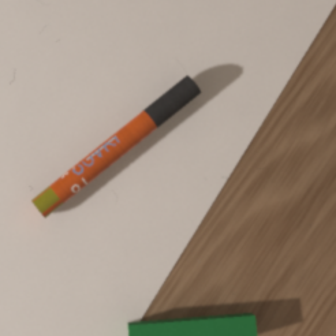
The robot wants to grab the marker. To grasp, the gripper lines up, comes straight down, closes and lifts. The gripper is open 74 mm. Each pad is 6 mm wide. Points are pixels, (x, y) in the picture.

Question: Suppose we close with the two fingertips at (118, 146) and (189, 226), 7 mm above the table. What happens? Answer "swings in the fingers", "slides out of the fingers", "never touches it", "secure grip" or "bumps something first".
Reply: bumps something first
